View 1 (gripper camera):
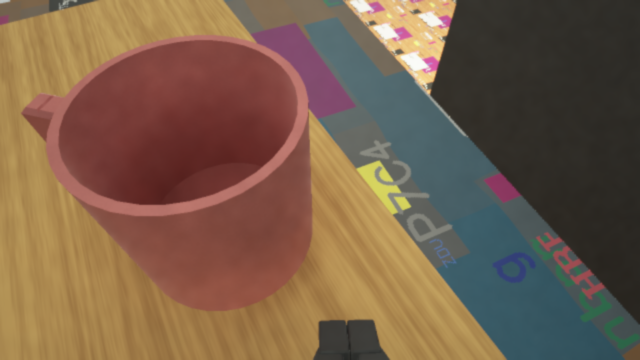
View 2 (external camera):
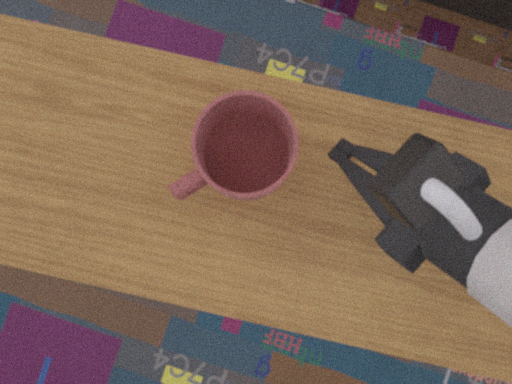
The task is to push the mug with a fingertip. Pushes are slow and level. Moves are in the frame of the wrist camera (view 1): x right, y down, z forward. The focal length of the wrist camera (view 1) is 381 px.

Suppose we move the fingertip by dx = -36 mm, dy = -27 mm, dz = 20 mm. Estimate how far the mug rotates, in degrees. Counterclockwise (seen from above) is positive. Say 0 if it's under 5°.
0

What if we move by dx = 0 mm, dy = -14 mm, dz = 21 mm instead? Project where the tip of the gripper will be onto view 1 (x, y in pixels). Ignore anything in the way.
[342, 275]

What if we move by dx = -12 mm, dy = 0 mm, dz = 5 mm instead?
[312, 323]

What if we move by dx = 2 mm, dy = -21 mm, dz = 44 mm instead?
[343, 248]

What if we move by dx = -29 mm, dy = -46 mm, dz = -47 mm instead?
[242, 215]

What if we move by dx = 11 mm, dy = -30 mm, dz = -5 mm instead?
[377, 249]

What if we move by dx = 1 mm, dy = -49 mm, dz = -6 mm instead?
[348, 195]

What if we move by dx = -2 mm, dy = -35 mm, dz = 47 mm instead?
[336, 220]
